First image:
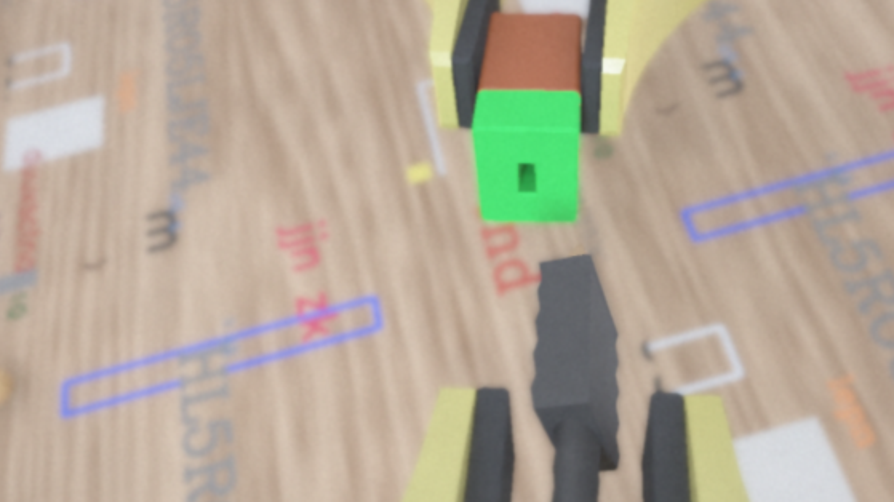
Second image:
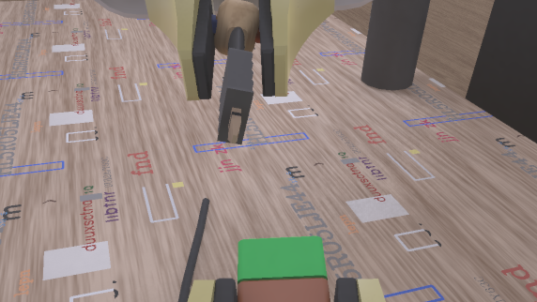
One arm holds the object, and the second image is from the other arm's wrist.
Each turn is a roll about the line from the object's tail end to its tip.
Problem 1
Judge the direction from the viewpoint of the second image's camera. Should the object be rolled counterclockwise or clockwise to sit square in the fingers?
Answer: counterclockwise

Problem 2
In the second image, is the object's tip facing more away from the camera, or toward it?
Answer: toward

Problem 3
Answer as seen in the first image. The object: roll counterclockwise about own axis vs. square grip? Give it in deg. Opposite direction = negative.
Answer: 14.9

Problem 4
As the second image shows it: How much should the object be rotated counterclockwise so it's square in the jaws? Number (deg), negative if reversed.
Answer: 14.9
